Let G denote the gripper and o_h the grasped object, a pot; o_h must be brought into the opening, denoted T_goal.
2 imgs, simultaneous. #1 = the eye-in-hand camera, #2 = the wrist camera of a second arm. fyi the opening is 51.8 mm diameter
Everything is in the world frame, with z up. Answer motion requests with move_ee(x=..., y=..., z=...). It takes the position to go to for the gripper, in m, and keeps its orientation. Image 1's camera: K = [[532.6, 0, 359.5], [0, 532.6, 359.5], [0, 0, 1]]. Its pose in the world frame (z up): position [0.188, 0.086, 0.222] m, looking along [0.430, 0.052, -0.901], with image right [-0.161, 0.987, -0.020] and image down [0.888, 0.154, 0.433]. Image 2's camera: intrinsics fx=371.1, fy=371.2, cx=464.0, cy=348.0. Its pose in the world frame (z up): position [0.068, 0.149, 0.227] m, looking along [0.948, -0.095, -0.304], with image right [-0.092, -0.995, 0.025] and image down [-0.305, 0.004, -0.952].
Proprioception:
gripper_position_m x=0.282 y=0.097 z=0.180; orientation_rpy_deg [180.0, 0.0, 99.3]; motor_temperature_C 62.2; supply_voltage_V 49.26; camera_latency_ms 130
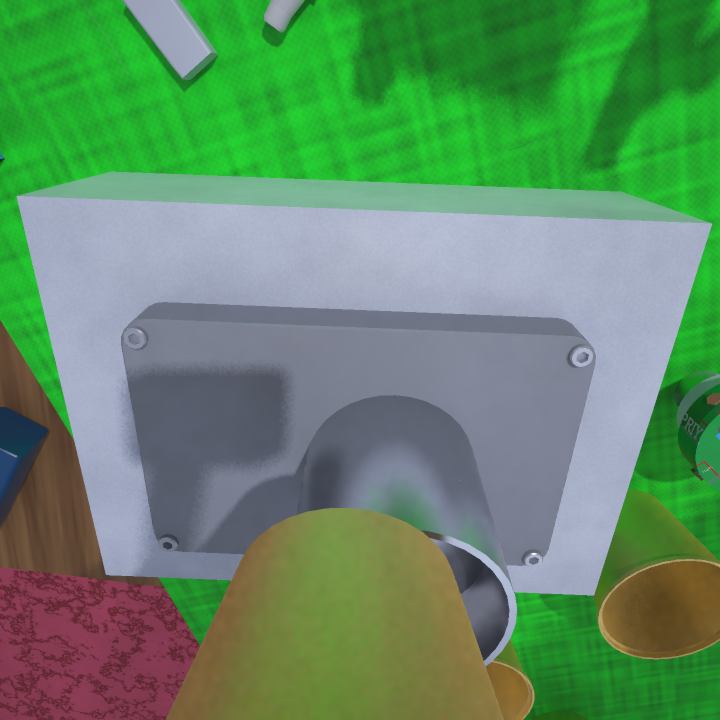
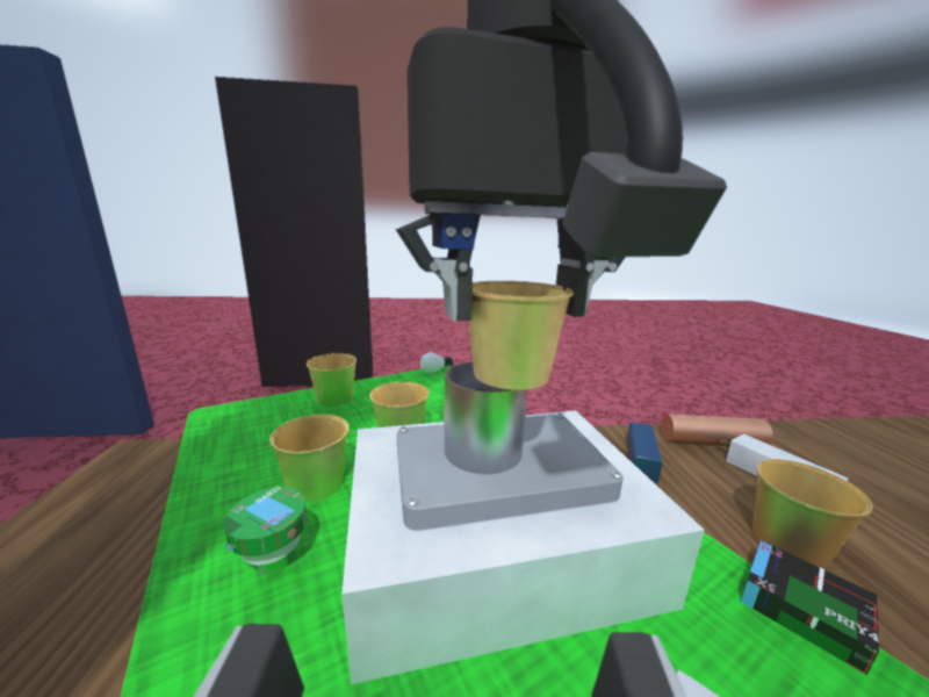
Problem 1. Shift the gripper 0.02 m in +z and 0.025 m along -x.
move_ee(x=0.257, y=0.097, z=0.200)
